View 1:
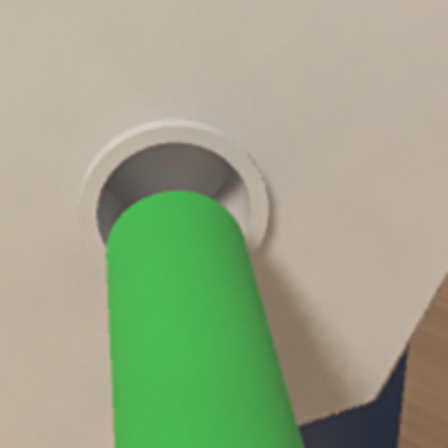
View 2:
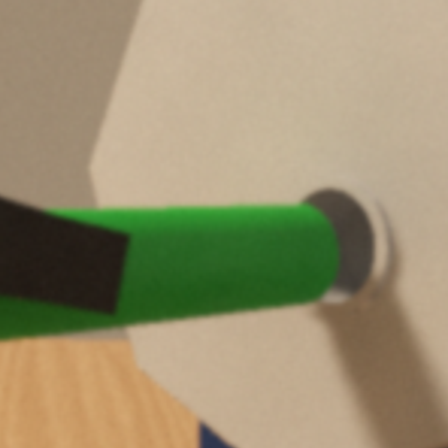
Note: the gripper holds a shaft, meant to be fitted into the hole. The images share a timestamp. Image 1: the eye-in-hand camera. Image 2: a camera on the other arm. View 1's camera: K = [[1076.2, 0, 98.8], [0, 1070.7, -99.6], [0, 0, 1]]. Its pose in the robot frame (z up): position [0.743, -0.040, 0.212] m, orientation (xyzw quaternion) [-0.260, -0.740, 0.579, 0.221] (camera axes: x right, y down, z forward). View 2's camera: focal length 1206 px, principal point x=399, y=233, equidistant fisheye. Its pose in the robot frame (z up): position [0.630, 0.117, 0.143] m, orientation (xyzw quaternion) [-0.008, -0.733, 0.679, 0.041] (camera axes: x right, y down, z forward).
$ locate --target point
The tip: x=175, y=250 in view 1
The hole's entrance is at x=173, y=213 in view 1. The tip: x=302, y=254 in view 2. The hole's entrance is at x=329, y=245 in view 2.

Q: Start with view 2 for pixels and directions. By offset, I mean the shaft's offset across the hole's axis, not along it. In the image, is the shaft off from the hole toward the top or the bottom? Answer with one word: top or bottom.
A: bottom
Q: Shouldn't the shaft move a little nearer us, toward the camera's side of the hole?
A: Yes
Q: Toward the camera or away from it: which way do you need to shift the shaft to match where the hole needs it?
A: Toward
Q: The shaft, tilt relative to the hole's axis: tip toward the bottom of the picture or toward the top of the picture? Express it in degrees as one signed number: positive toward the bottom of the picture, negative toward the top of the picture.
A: 0
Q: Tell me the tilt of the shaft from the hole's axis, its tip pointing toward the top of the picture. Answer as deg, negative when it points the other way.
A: 0
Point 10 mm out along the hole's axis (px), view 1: x=179, y=245
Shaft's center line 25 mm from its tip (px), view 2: x=225, y=259
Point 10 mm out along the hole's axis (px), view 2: x=301, y=247
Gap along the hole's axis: 9 mm
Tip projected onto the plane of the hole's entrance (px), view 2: x=327, y=252
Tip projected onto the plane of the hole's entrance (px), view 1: x=170, y=221
